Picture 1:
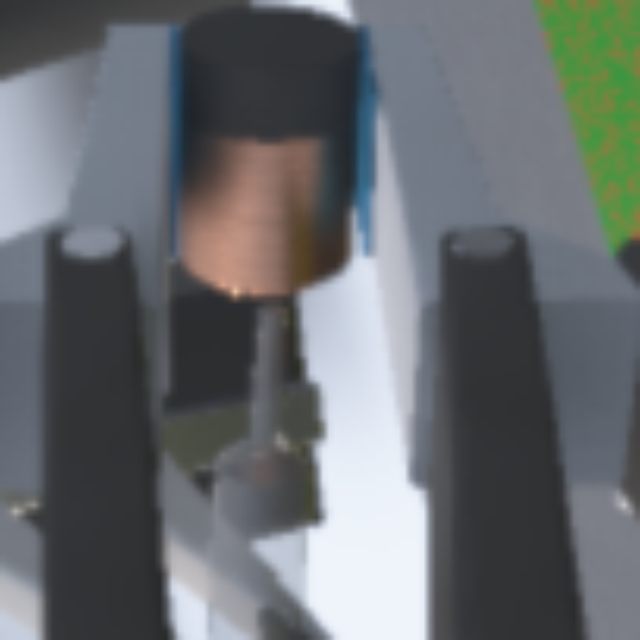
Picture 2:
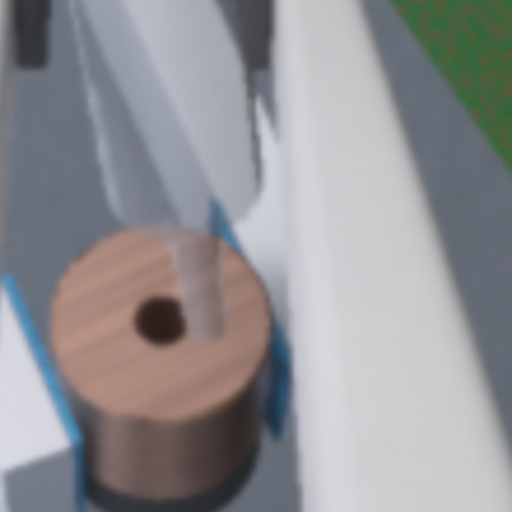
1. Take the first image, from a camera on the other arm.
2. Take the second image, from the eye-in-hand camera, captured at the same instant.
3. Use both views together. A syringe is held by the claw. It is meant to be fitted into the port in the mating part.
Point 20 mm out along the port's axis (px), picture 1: x=263, y=418
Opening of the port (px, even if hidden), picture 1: x=266, y=254
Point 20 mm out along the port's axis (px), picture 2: x=163, y=202
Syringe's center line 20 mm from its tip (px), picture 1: x=263, y=476
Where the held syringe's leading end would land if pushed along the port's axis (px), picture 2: x=204, y=378

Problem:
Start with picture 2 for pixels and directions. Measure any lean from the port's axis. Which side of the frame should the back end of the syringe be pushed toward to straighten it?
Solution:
Right

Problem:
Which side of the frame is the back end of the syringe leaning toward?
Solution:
Left

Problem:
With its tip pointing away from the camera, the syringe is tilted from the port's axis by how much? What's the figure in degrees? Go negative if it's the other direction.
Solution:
-7
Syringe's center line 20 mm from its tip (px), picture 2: x=183, y=167
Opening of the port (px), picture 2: x=161, y=320

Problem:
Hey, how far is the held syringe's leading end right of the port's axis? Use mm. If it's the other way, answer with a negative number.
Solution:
3.5

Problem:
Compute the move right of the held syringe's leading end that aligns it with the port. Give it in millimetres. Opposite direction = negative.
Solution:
-3.5
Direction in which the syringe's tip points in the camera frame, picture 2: [0.10, 0.70, 0.71]
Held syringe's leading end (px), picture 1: x=274, y=308
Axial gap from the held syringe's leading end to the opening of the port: 9.8 mm
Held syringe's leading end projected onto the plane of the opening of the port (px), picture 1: x=275, y=227

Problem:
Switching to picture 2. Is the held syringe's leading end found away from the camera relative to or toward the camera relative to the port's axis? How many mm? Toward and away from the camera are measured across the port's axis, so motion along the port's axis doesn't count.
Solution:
4.9 mm toward

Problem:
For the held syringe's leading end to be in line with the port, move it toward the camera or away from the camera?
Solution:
Away
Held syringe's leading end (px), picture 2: x=207, y=325

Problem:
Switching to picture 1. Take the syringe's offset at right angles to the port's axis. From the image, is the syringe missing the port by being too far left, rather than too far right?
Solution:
No
